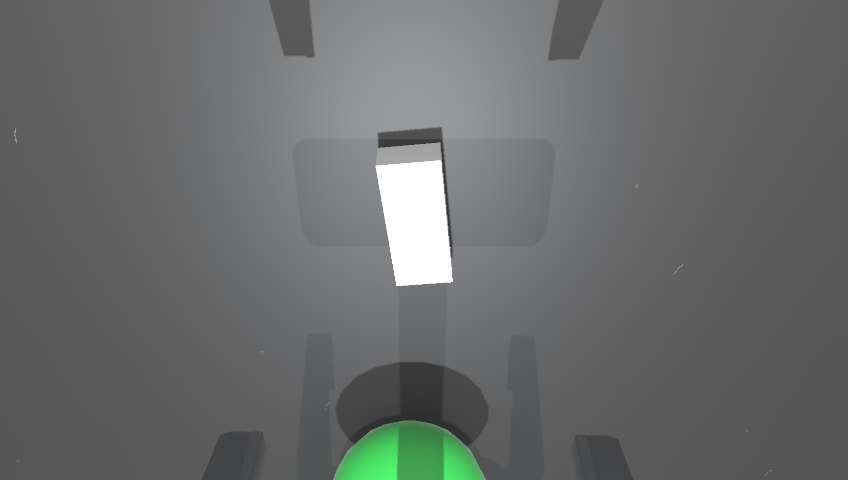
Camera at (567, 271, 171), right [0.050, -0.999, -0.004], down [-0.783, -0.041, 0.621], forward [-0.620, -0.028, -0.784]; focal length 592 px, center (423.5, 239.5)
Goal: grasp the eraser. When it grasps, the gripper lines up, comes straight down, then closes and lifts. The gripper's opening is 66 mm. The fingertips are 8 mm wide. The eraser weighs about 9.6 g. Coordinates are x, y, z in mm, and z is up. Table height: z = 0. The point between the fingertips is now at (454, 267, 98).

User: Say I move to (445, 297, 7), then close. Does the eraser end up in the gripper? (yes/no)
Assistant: no

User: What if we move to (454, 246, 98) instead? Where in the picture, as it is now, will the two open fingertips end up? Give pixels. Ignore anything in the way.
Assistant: (360, 444) and (665, 447)

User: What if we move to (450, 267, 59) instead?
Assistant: (298, 318) and (541, 321)
